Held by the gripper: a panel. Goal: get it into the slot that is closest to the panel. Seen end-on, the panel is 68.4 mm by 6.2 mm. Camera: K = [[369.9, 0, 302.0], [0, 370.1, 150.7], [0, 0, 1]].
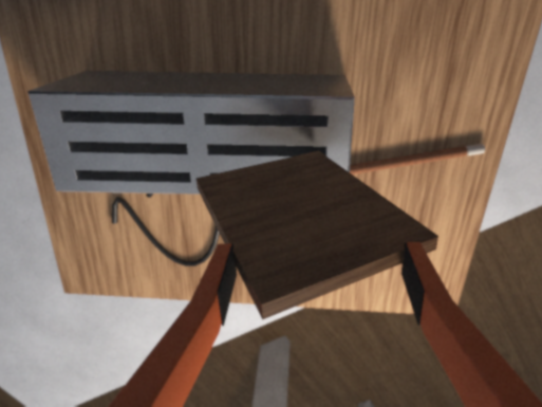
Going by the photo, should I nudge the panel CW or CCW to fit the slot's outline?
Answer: Nudge it 2° CW.
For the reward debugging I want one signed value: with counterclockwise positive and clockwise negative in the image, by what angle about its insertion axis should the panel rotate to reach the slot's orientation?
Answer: -2°
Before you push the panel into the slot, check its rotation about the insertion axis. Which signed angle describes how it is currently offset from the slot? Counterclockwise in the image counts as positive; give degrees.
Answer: +2°
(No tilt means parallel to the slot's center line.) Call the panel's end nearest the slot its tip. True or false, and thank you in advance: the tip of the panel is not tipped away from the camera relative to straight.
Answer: False
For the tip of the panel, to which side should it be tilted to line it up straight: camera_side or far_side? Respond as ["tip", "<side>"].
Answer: ["tip", "camera_side"]
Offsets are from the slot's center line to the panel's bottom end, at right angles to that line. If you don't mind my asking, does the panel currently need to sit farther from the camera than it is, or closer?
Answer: closer
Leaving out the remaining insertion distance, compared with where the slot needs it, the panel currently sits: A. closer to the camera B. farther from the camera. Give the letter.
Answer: B
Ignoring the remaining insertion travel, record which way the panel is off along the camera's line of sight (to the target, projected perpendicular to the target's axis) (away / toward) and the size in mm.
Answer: Away, 1.6 mm
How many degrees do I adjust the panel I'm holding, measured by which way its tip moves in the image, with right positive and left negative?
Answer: 26°
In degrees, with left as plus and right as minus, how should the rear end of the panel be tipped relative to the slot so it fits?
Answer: +26°
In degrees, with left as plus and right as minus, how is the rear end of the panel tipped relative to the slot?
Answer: -26°
